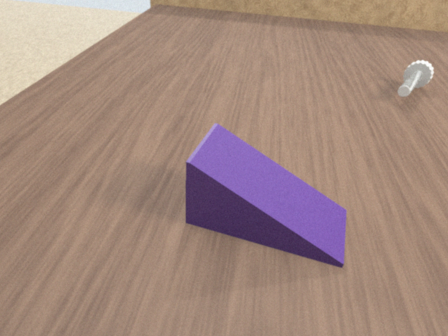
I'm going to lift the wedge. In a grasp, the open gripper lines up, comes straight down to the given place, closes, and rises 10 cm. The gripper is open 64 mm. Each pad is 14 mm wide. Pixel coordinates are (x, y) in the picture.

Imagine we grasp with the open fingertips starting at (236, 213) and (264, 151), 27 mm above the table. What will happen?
It's held firmly, and lifts cleanly.
